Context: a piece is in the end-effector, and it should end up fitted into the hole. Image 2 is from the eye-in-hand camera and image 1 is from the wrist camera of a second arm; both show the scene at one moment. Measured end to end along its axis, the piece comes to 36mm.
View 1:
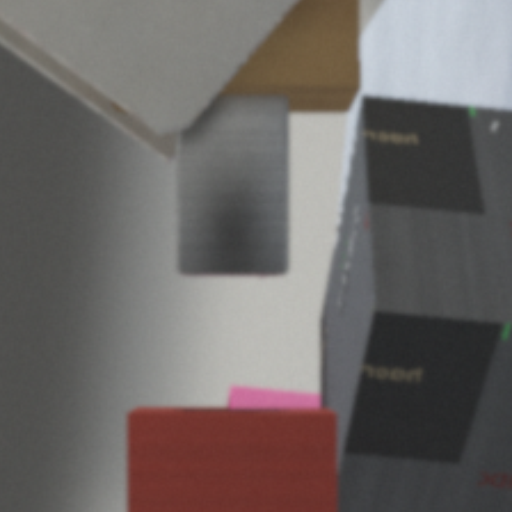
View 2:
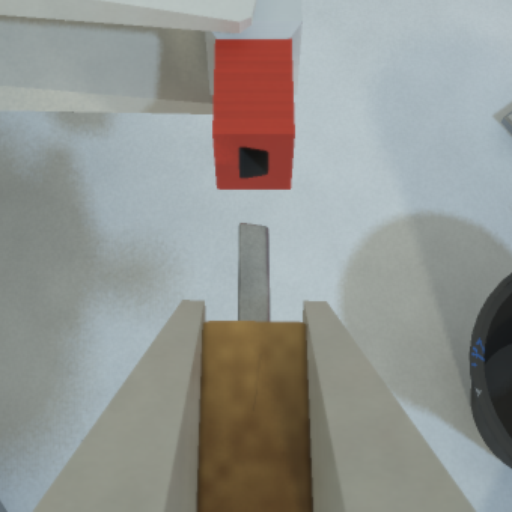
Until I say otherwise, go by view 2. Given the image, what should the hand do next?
It's lined up and straight, so guide it straight in.
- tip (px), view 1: (232, 275)
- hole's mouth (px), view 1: (232, 410)
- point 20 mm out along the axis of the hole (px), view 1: (232, 161)
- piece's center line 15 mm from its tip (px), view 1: (232, 91)
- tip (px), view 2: (253, 236)
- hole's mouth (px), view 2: (253, 163)
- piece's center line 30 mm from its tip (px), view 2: (254, 494)
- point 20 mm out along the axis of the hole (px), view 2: (254, 307)
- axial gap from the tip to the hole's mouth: 10.7 mm
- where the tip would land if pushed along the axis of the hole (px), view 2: (253, 163)
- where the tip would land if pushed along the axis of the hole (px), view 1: (232, 410)
